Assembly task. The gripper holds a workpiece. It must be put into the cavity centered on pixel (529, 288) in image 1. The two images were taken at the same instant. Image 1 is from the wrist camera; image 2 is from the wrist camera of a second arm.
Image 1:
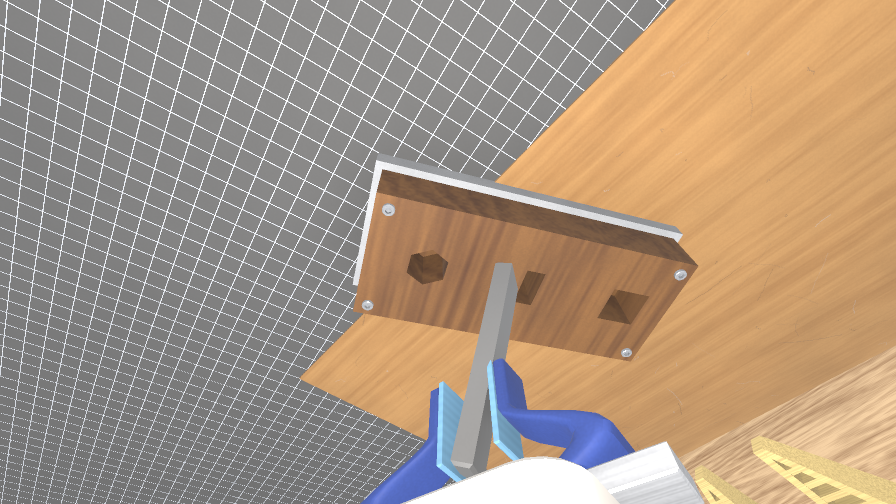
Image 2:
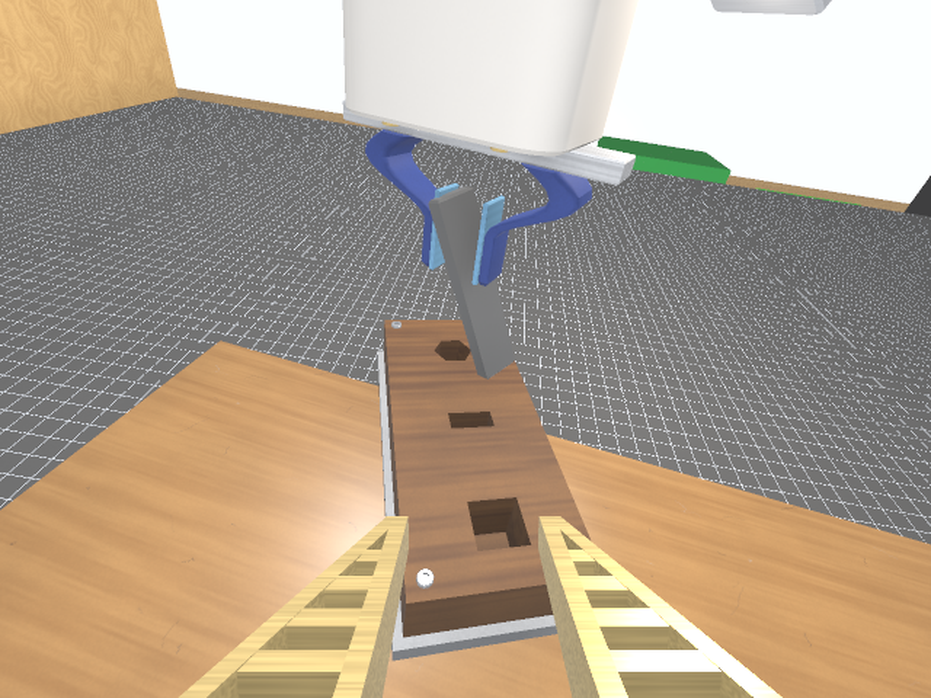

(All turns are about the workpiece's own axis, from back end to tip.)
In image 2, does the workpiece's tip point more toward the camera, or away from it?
away
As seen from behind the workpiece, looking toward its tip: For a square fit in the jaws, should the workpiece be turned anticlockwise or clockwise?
anticlockwise
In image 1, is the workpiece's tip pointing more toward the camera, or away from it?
away
